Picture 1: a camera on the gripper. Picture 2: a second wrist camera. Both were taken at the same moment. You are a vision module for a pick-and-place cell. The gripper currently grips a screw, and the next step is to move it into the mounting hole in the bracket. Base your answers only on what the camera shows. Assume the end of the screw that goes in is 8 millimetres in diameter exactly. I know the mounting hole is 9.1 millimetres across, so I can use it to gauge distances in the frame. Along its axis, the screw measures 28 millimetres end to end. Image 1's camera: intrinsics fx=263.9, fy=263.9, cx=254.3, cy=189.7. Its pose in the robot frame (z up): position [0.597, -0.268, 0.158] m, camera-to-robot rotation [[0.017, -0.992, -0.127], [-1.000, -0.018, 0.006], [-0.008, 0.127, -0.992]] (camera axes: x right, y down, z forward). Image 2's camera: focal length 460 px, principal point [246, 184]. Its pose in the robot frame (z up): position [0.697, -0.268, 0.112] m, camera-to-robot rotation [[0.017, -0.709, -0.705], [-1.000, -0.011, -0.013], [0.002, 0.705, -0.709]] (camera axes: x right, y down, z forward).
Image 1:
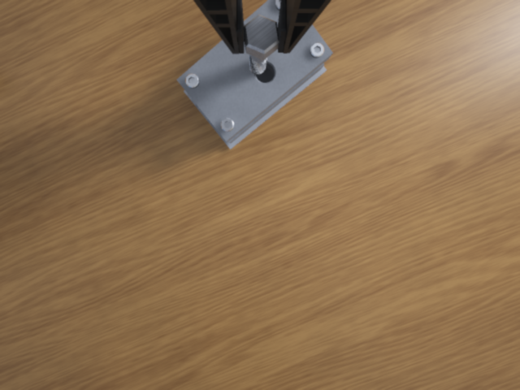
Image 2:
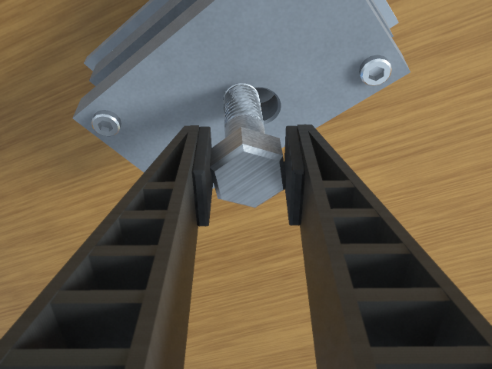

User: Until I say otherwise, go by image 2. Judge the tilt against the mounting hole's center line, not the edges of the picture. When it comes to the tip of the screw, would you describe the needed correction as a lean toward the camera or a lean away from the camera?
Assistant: Toward
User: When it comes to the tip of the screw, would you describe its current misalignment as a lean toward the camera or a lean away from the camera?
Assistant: Away
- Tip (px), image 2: [241, 98]
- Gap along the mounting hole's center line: 0.5 mm
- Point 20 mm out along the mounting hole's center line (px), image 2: [260, 167]
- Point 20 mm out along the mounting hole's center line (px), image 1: [266, 56]
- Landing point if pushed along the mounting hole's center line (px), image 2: [241, 96]
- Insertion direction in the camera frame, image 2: [0.00, -0.71, 0.71]
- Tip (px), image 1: [257, 66]
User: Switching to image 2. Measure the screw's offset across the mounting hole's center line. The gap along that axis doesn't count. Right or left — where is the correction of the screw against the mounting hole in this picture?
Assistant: Right
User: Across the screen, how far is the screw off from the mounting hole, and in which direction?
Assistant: 3.6 mm to the left
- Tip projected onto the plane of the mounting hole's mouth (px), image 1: [257, 66]
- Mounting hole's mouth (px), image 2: [257, 106]
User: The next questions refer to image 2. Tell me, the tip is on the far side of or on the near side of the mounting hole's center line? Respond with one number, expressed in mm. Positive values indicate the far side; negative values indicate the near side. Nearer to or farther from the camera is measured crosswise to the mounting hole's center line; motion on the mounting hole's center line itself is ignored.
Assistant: -2.7
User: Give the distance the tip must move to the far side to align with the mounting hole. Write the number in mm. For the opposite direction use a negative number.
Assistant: 2.7
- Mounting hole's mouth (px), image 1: [265, 72]
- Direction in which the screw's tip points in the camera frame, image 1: [-0.05, -0.04, 1.00]
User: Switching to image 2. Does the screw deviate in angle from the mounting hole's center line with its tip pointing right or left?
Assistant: Left
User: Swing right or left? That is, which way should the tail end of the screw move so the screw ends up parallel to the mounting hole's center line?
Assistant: Left
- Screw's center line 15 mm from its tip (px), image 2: [245, 136]
